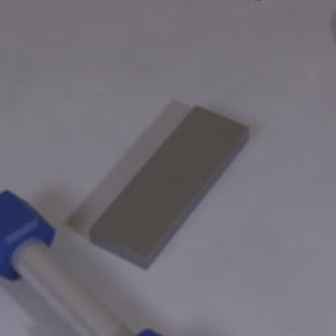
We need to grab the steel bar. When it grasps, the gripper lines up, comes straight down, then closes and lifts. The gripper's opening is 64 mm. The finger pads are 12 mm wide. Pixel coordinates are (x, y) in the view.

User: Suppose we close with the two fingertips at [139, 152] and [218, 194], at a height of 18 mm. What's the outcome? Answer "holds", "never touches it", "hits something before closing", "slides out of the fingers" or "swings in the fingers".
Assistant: never touches it
